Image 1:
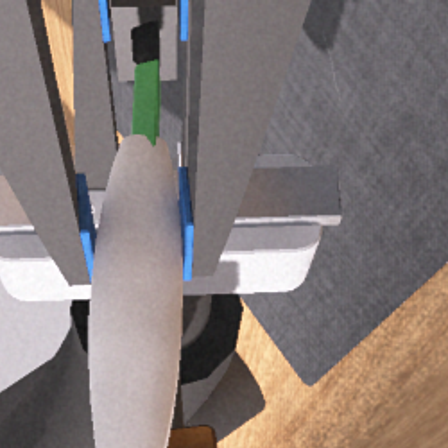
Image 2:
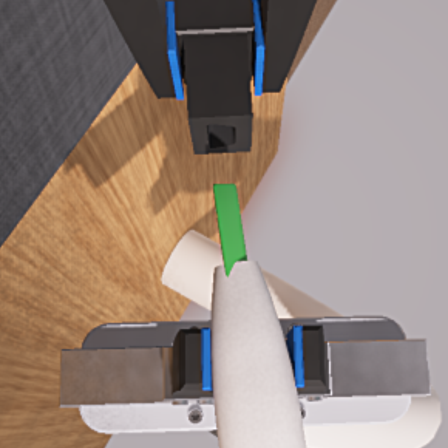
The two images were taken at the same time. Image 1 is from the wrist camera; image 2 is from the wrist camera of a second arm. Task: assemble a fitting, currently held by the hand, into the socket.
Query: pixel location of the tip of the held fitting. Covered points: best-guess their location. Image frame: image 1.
(148, 81)

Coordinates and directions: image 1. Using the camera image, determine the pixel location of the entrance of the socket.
(145, 45)

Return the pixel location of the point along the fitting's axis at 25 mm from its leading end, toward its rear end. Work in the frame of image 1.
(142, 192)

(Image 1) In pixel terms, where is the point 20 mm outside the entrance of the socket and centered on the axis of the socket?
(150, 129)

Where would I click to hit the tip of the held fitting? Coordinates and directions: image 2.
(224, 191)

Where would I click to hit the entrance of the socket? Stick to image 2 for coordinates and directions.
(221, 136)

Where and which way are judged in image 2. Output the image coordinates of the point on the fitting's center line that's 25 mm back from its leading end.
(242, 308)

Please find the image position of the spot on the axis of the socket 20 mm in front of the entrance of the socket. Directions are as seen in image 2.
(227, 228)

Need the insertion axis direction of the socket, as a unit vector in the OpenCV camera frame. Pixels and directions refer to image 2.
[-0.07, -0.97, 0.22]

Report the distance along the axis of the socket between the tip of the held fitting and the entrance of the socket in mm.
11 mm

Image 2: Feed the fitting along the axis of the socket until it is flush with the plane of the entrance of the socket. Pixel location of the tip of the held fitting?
(221, 141)

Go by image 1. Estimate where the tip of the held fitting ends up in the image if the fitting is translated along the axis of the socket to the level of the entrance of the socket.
(145, 34)

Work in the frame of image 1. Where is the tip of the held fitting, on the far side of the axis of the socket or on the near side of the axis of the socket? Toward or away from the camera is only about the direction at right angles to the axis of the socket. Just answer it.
Near side
